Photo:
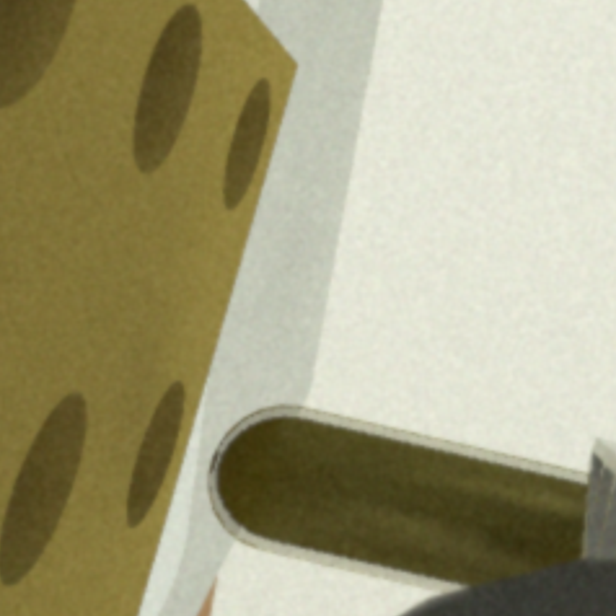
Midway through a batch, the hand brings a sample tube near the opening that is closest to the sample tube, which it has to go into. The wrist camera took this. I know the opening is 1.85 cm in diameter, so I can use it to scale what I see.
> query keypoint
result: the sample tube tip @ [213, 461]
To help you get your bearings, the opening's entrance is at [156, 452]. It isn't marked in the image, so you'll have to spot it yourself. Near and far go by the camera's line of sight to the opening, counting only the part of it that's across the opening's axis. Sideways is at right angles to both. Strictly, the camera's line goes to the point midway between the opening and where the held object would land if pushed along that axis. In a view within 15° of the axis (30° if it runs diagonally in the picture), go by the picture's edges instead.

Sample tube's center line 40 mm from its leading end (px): [538, 536]
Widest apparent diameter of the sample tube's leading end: 30 px
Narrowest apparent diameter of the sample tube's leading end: 5 px
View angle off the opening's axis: 77 degrees
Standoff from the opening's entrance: 0.0095 m
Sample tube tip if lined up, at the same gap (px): [229, 469]
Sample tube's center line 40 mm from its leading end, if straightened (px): [538, 536]
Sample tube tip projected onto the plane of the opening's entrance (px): [136, 443]
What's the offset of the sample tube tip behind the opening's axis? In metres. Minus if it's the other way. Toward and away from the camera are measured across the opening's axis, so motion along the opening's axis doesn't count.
-0.0114
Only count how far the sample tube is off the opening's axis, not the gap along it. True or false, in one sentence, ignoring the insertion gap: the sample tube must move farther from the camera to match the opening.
True, it must move farther from the camera.
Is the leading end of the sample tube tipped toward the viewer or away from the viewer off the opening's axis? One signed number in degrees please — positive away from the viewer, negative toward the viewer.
0
